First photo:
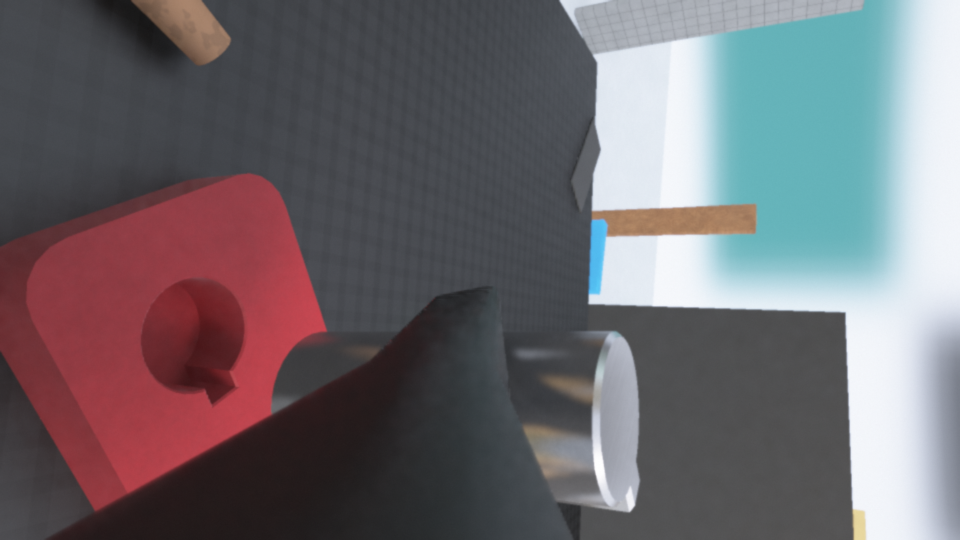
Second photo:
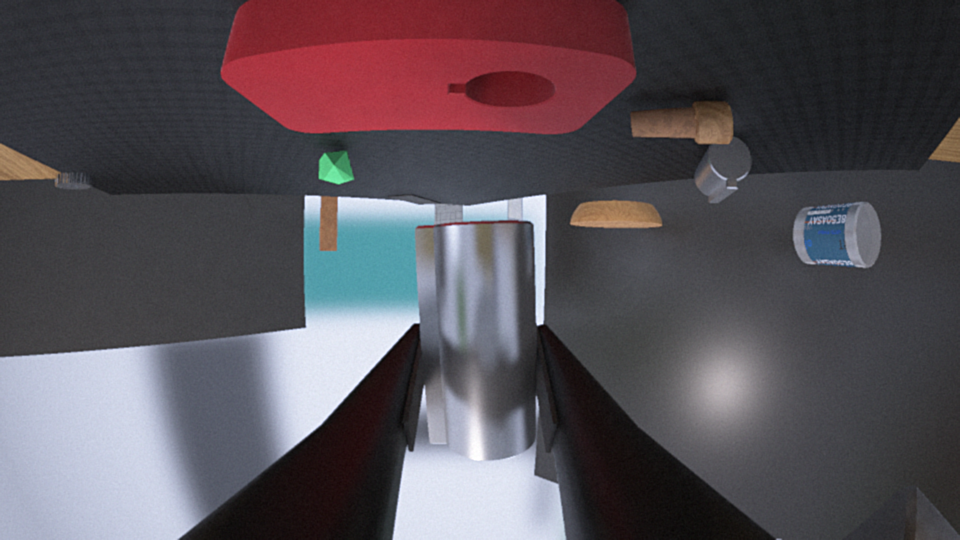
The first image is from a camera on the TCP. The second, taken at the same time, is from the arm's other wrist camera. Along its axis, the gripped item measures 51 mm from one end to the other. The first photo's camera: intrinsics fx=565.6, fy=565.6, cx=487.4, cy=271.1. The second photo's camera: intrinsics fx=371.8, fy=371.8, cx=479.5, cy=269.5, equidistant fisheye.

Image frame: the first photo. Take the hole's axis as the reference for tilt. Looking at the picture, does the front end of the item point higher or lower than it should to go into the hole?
lower
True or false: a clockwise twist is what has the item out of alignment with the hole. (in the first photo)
False
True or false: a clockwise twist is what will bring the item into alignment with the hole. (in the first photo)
True
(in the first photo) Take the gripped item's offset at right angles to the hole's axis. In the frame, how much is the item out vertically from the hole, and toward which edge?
9 mm, toward the bottom edge
